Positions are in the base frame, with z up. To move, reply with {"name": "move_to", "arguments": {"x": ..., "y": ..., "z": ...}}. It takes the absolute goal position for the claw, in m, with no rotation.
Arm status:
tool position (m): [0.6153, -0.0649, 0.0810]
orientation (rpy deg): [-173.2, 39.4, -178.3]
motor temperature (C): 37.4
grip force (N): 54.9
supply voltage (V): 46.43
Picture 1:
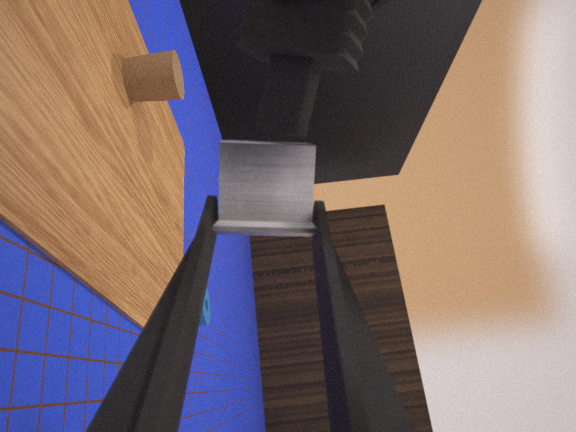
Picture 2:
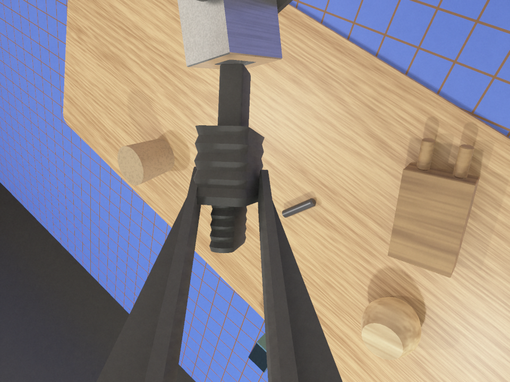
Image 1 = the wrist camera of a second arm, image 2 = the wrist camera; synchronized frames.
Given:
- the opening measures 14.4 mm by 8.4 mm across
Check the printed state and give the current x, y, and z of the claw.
[0.6153, -0.0649, 0.0810]
